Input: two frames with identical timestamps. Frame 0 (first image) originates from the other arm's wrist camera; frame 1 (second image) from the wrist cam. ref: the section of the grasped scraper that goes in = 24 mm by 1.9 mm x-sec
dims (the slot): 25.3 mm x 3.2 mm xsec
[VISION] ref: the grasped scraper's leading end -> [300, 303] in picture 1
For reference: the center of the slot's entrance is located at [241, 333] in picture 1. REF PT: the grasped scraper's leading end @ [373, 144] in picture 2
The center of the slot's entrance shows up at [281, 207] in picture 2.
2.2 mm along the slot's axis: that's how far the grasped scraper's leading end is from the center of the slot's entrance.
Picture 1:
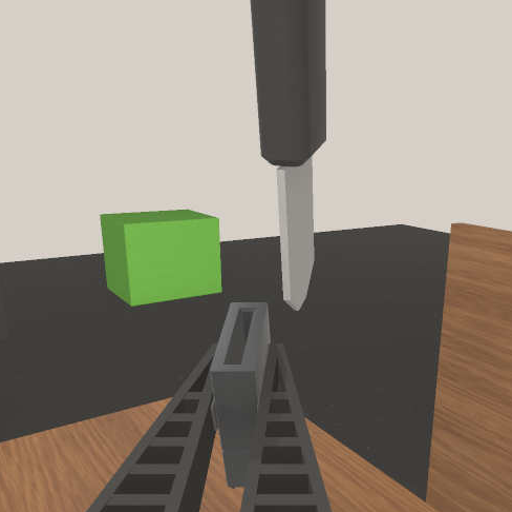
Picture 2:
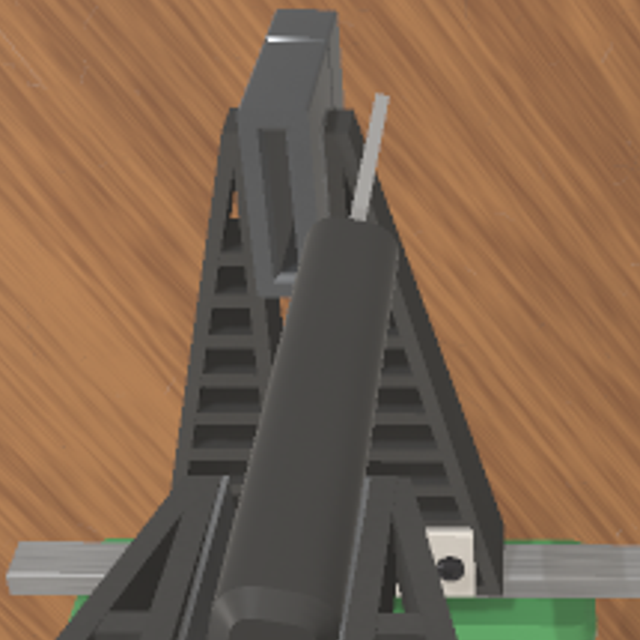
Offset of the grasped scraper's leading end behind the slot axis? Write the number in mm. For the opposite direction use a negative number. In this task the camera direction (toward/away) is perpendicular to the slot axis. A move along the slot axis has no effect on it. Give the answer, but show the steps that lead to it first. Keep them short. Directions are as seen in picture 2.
Picture 2: tip at [373, 144], slot at [281, 207]
Picture 1: tip at [300, 303], slot at [241, 333]
Let g be the gap along the axis, d the offset away from picture 2's camera, and s the offset to the right in picture 2
s ≈ 11.3 mm
In picture 2 it looks -13.1 mm out along the axis: 0.49 g + 0.87 d - 0.04 s = -13.1
In picture 1 it looks 6.5 mm out along the axis: 0.84 g - 0.48 d - 0.26 s = 6.5
Solving: g = 2.2 mm, d = -15.8 mm
Answer: -15.8

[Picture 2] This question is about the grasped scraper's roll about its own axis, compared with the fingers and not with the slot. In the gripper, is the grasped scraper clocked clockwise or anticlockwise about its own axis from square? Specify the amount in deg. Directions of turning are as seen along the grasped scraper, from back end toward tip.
clockwise, 13°

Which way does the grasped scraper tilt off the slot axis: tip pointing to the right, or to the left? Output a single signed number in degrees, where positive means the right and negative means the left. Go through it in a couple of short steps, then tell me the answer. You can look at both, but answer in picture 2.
Tip at [373, 144]
50 mm back along its center line: [337, 322]
If it were straight, that would be at [337, 321]
The difference has a component of 0.6 px to the right
At about 8.06 px/mm, that's 0.6 / 8.06 = 0.1 mm
Its back end leans asin(0.1 / 50) = 0° that way
Answer: 0

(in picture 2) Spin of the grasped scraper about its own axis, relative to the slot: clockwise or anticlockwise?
clockwise
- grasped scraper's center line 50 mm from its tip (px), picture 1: [294, 120]
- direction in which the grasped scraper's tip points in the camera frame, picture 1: [0.00, 0.85, 0.53]
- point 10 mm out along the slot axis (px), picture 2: [272, 238]
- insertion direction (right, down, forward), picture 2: [0.00, -0.57, 0.82]
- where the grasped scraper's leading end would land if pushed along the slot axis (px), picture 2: [374, 138]
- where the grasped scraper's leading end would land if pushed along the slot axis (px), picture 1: [301, 310]

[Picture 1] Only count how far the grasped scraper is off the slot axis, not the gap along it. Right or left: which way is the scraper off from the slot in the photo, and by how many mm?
Right, 16.7 mm

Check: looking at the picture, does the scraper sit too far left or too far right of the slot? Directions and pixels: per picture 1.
Too far right
